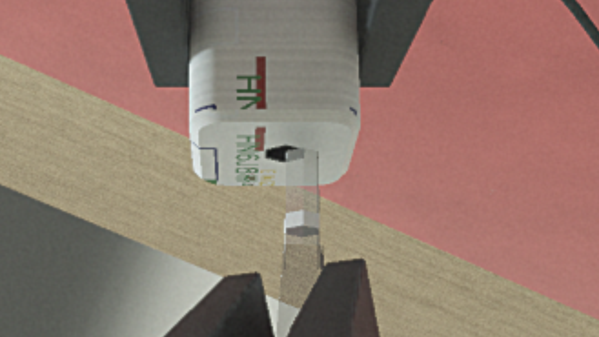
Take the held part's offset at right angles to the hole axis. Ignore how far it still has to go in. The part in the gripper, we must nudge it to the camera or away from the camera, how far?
Away from the camera, 3.5 mm.
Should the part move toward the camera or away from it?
away
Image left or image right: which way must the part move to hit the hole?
Image left
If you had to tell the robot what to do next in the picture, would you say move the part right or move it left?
I'd say move it left.
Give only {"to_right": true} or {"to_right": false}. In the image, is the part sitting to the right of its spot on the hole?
{"to_right": true}
